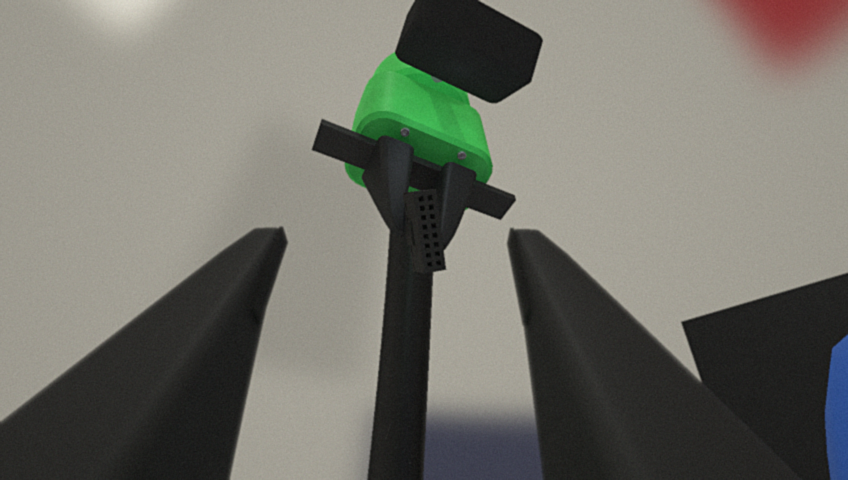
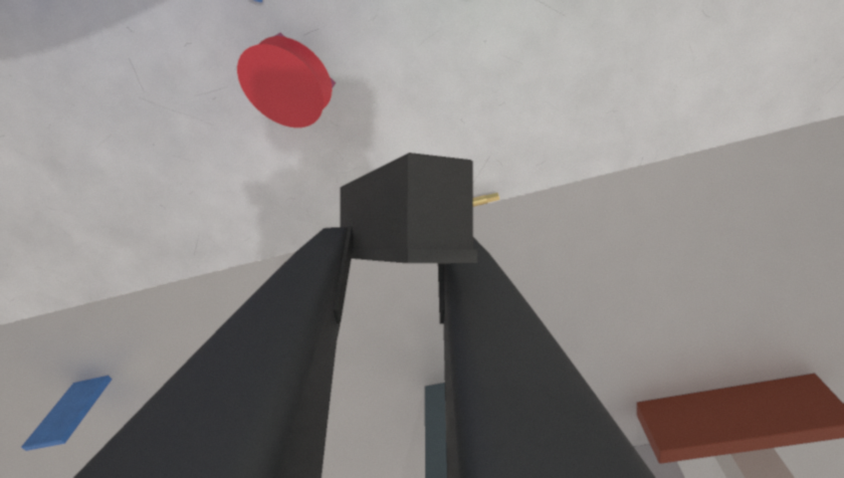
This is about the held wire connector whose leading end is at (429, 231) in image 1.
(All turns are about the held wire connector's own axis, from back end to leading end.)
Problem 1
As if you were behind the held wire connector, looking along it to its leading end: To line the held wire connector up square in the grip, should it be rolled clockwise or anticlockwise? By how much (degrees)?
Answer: Anticlockwise, 26°
